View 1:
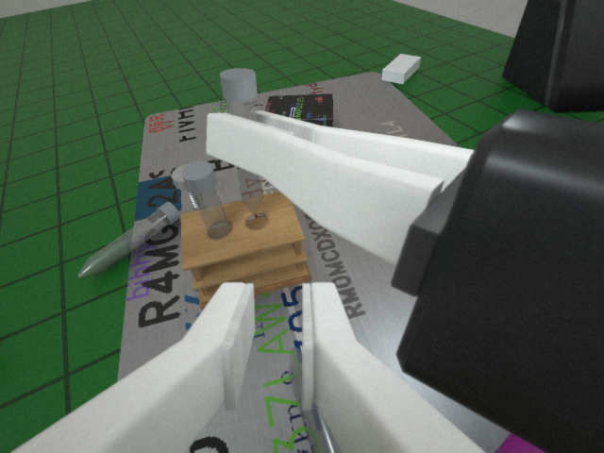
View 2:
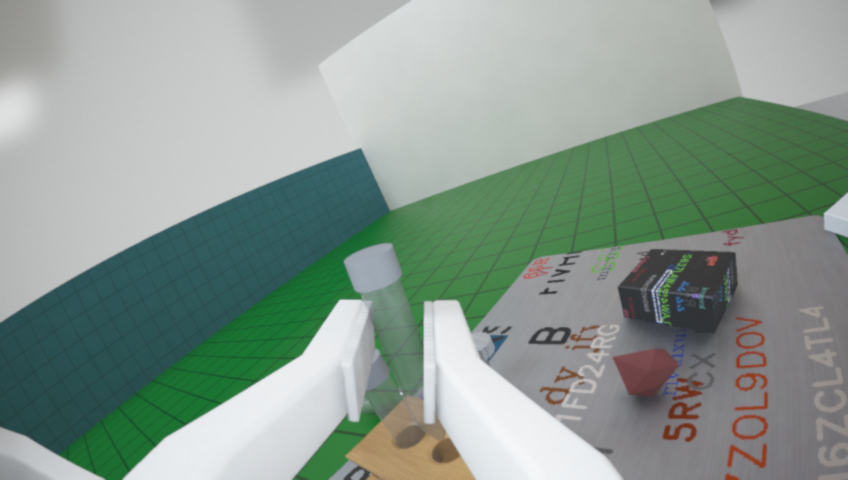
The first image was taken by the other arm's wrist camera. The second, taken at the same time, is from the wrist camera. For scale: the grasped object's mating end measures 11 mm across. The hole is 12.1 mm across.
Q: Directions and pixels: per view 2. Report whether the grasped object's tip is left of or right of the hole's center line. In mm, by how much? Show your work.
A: Lower end at (440, 437), hole at (447, 448)
Gap along the axis ≈ 5.8 mm
Pushed straight in, it lands at (446, 448)
Its miss has a component of 0.2 px left
Scale that way ≈ 2.97 px/mm
Offset = 0.2 / 2.97 = 0.1 mm
So: left, 0.1 mm
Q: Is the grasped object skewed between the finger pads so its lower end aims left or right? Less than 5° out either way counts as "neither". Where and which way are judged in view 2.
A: right
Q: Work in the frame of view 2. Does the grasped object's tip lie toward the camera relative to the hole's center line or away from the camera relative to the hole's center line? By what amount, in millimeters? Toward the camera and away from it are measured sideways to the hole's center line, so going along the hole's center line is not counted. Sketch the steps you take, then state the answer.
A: View 2: lower end at (440, 437), hole at (447, 448)
View 1: lower end at (254, 212), hole at (256, 220)
Let g be the gap along the axis, d the offset away from view 2's camera, and s the offset to the right in view 2
s ≈ -0.1 mm
In view 2 it looks 4.3 mm out along the axis: 0.73 g + 0.68 d = 4.3
In view 1 it looks -0.1 mm across the axis (right is positive): -0.87 d + 0.49 s = -0.1
Solving: g = 5.8 mm, d = 0.1 mm
So: away, 0.1 mm
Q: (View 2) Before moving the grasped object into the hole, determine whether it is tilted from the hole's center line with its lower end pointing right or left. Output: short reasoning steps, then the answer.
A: Lower end at (440, 437)
50 mm back along its center line: (388, 308)
If it were straight, that would be at (368, 313)
The difference has a component of 19.8 px right
At about 3.7 px/mm, that's 19.8 / 3.7 = 5.4 mm
Its top leans asin(5.4 / 50) = 6° that way, so its lower end points left
So: left
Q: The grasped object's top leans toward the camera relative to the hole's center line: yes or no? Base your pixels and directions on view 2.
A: yes
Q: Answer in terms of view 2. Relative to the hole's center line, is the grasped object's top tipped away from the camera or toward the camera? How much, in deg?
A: toward, 3°
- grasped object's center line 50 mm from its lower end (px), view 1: (242, 115)
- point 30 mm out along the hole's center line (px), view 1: (245, 173)
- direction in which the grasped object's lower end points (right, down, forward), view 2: [0.30, 0.92, 0.24]
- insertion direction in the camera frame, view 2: [0.41, 0.89, 0.22]
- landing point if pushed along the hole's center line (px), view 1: (256, 220)
